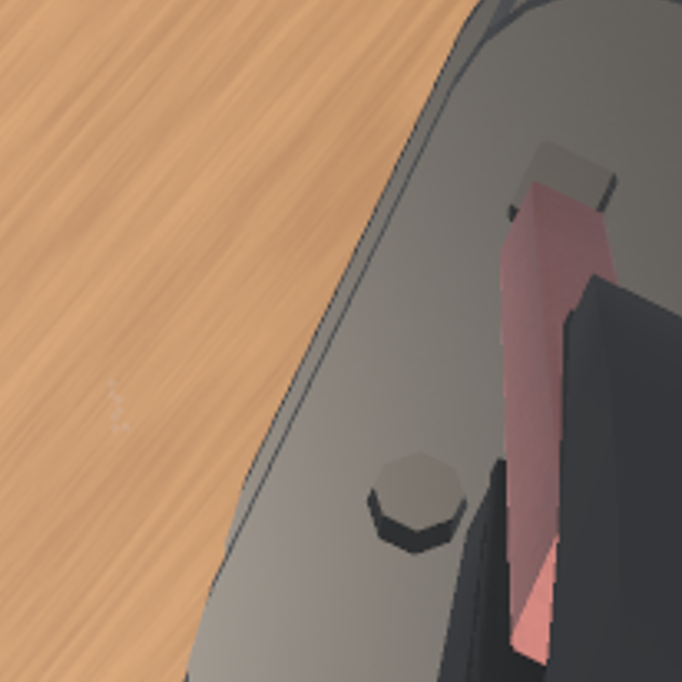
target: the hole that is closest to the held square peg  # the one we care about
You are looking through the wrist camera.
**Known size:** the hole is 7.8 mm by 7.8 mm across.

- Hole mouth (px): (562, 197)
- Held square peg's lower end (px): (551, 236)
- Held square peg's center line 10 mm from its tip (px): (556, 276)
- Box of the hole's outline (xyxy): [503, 137, 621, 256]
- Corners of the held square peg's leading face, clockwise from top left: (533, 179), (606, 215), (570, 293), (497, 257)
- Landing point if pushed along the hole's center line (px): (551, 221)

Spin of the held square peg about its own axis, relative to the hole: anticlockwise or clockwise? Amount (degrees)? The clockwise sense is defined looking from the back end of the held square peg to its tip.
0°

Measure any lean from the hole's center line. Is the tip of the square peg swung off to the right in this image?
No.

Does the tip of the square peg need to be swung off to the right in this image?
Yes.

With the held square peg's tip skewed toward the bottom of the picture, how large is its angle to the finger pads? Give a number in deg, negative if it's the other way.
8

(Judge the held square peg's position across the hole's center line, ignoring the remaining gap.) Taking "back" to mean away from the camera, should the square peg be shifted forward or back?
forward

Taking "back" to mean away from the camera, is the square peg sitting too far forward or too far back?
too far back

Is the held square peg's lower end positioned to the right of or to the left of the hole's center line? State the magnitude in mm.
1 mm left

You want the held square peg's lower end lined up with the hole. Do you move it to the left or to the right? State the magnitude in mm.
1 mm right

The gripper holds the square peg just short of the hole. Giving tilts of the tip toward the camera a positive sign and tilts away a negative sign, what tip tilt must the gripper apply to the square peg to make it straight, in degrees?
+5°

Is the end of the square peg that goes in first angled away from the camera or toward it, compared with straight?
away
